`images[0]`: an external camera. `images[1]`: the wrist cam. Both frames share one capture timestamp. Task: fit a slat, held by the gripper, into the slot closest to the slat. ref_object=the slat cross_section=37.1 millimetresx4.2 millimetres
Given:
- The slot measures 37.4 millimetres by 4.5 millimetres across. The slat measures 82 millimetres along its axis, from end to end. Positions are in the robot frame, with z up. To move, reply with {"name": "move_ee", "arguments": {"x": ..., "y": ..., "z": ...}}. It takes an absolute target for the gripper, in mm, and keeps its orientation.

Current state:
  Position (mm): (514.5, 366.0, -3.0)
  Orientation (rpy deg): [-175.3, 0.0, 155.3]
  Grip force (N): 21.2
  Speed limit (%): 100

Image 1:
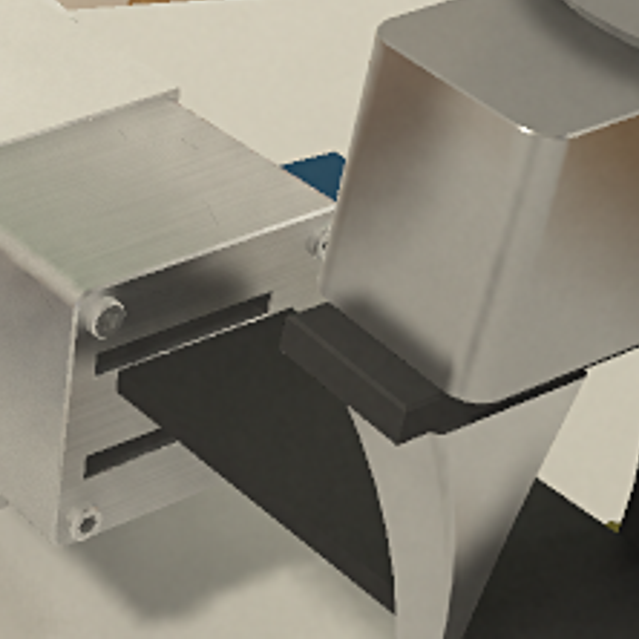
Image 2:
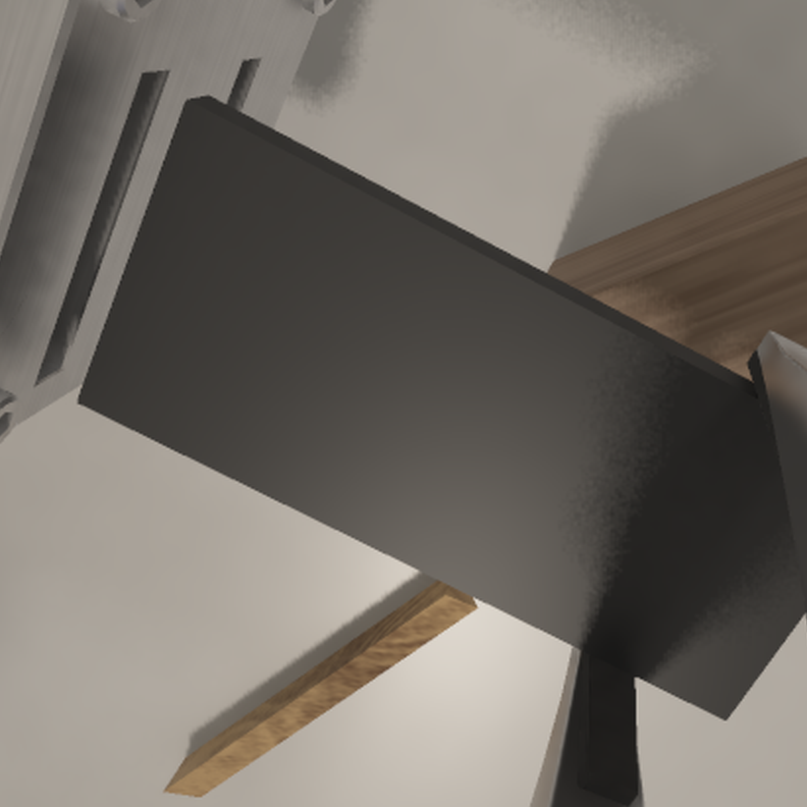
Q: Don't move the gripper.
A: {"name": "move_ee", "arguments": {"x": 514.5, "y": 366.0, "z": -3.0}}
